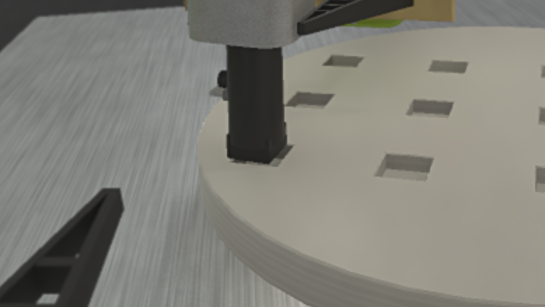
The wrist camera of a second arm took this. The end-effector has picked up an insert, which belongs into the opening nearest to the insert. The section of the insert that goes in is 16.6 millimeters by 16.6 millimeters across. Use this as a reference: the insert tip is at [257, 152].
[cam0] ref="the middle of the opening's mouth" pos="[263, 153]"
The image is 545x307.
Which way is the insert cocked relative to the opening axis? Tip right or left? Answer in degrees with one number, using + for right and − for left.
-2.4
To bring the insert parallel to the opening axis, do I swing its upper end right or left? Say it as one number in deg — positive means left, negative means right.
2.4
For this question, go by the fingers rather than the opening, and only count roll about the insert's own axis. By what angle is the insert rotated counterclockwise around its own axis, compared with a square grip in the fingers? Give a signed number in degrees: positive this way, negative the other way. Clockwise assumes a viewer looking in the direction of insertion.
0.0
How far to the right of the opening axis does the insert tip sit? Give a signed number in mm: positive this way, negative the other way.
-2
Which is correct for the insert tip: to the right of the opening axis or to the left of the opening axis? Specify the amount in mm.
left, 2 mm
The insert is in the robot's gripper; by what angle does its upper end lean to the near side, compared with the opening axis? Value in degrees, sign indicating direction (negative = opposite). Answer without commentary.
0.8
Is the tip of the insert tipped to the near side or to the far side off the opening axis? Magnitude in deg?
far side, 0.8°
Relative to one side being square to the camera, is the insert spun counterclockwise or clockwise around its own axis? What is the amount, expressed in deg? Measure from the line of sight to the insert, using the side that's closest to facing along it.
clockwise, 24.7°
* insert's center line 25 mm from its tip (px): [255, 88]
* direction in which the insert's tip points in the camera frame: [-0.01, 0.96, 0.26]
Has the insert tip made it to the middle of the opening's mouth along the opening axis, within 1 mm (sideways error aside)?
yes
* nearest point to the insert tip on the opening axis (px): [262, 150]
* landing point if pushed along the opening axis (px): [257, 154]
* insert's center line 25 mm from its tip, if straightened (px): [252, 88]
